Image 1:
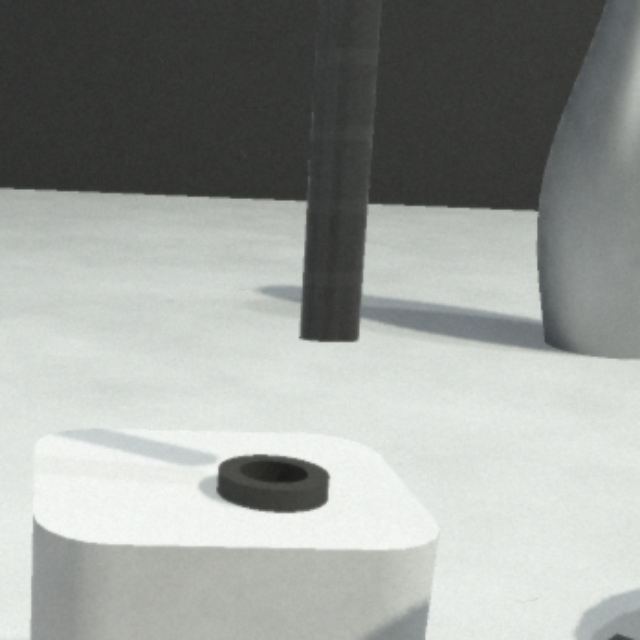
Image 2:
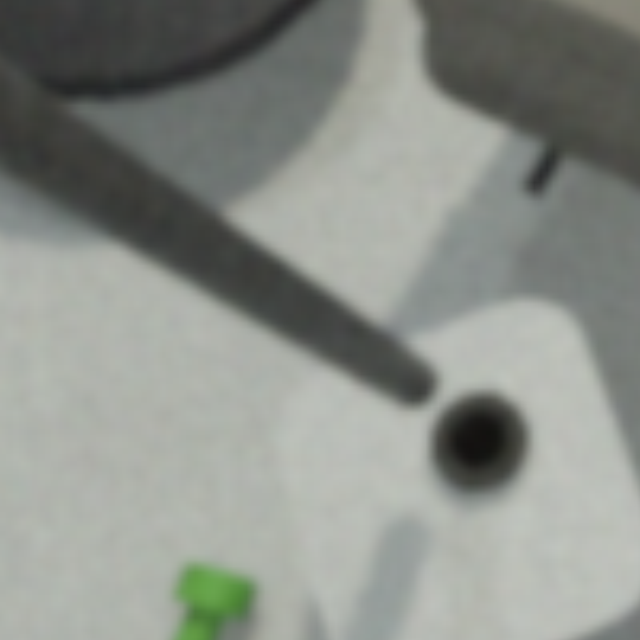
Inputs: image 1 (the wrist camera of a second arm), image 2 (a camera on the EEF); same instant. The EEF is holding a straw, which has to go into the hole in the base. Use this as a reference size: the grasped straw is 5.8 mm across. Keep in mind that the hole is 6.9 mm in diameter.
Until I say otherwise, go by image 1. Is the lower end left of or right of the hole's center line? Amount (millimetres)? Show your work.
Lower end at (328,339), hole at (273,471)
Gap along the axis ≈ 12.9 mm
Pushed straight in, it lands at (316,461)
Its miss has a component of 41.7 px right
Scale that way ≈ 10.01 px/mm
Offset = 41.7 / 10.01 = 4.2 mm
So: right, 4.2 mm
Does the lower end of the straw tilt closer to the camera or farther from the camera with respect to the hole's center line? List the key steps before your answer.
If it were straight, the straw would be seen about 78° from end-on
It's seen about 84° from end-on
Its upper end leans 84 - 78 = 6° farther from the camera, so its lower end points closer to the camera
So: closer
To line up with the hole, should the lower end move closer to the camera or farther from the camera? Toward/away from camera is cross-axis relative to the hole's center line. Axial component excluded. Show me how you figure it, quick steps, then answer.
Image 1: lower end at (328,339), hole at (273,471)
Image 2: lower end at (413,383), hole at (478,439)
Let g be the gap along the axis, d the offset away from image 1's camera, and s the offset to the right in image 1
s ≈ 4.2 mm
In image 1 it looks 13.7 mm out along the axis: 0.95 g + 0.32 d - 0.01 s = 13.7
In image 2 it looks -2.3 mm across the axis (right is positive): -0.89 d + 0.46 s = -2.3
Solving: g = 12.9 mm, d = 4.8 mm
So: closer
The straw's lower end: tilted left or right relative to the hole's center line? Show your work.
Lower end at (328,339)
20 mm back along its center line: (341,131)
If it were straight, that would be at (349,131)
The difference has a component of 7.5 px left
At about 10.73 px/mm, that's 7.5 / 10.73 = 0.7 mm
Its upper end leans asin(0.7 / 20) = 2° that way, so its lower end points right
So: right
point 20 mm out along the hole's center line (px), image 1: (291,272)
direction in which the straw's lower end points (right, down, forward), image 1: [-0.01, 0.98, 0.21]
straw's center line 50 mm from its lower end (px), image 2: (244,275)
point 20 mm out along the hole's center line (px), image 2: (451,399)
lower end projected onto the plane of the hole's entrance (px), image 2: (432,409)
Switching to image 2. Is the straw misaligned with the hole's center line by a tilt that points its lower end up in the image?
yes
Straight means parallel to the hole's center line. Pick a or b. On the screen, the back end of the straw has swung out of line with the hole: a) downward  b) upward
a
